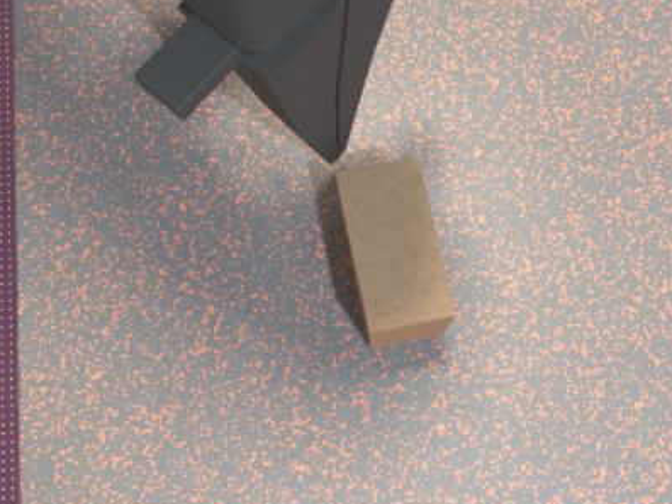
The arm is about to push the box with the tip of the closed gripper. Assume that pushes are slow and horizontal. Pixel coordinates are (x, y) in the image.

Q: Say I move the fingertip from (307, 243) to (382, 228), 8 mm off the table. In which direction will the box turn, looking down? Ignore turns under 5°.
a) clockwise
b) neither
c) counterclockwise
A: a
